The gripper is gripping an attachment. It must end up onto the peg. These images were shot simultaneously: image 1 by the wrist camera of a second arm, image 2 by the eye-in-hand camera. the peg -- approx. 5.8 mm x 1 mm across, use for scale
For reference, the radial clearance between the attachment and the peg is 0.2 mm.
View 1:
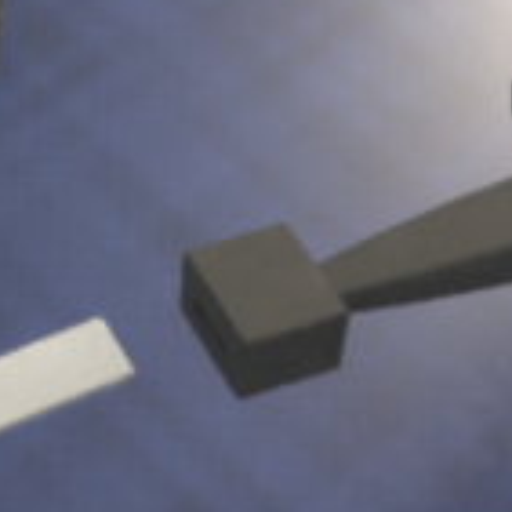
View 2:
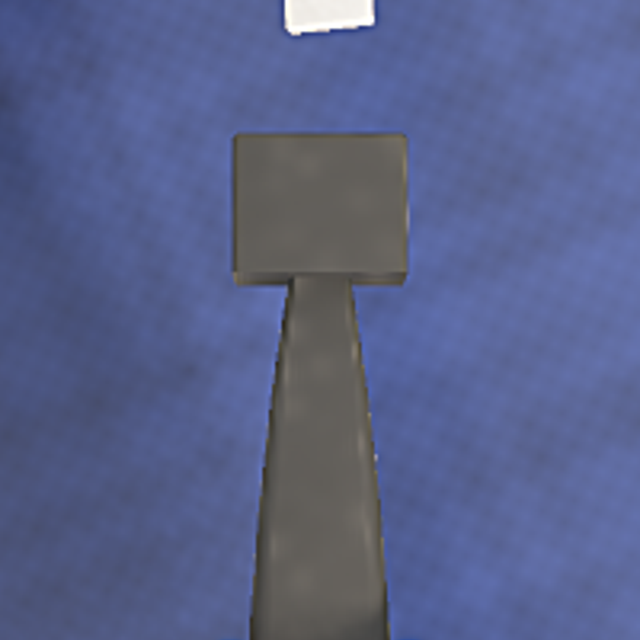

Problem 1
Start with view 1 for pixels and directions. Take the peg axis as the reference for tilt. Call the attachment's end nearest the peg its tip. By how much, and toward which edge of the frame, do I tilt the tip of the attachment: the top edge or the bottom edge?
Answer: 5° toward the bottom edge
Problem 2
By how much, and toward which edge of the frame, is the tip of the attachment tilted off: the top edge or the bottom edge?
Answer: 5° toward the top edge
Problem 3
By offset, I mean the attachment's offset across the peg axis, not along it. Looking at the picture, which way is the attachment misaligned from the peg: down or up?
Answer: Down
